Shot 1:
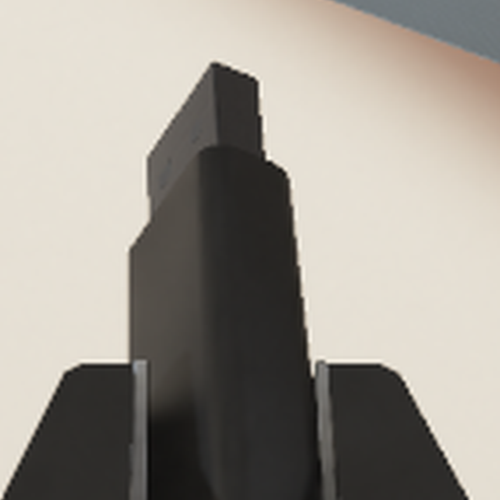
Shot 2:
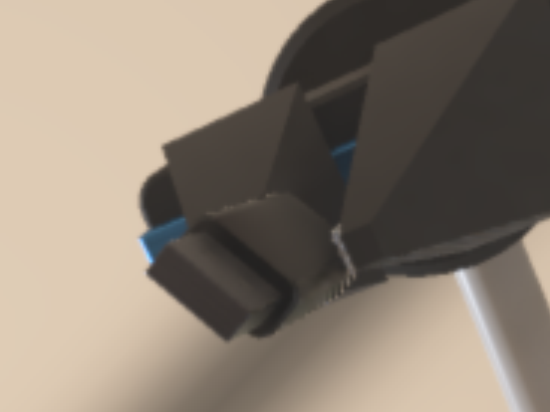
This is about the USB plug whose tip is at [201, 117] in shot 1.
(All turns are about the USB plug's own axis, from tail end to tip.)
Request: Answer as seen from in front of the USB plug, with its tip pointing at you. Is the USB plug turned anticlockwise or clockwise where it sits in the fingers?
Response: anticlockwise
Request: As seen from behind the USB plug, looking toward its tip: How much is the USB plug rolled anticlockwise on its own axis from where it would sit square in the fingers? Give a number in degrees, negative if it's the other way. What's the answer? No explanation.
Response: -28.7
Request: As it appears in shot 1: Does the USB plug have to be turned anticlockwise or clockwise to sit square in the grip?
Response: anticlockwise
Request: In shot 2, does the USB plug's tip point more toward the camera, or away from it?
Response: toward
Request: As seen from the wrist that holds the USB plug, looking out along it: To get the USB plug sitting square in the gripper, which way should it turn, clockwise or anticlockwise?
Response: anticlockwise
